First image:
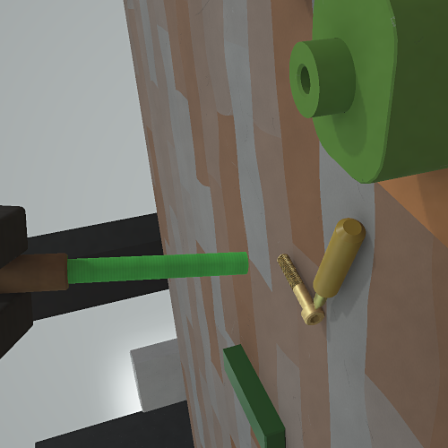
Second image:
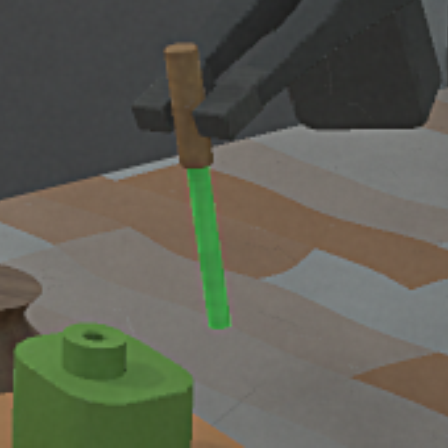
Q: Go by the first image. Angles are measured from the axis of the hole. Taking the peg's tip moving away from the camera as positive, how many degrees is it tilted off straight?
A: -2.3°
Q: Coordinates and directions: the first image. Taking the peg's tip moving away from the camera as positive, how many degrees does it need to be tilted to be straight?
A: 2.3°
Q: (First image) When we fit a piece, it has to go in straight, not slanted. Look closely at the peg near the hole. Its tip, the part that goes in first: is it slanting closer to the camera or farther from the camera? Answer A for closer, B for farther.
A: A
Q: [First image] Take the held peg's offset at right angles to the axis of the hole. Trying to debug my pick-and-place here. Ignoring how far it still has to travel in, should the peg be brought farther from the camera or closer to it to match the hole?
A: Closer
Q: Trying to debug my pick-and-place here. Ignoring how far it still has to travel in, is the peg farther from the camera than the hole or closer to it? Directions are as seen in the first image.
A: Farther
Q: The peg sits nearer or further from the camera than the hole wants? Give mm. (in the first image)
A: Further, 14 mm.
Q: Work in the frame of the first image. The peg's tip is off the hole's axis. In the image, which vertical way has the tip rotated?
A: Down
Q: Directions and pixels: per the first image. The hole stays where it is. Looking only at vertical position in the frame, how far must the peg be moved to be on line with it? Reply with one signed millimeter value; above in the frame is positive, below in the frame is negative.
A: +38 mm
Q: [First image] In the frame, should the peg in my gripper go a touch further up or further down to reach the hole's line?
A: up
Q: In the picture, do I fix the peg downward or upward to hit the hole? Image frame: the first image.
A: Fix it upward in the picture.
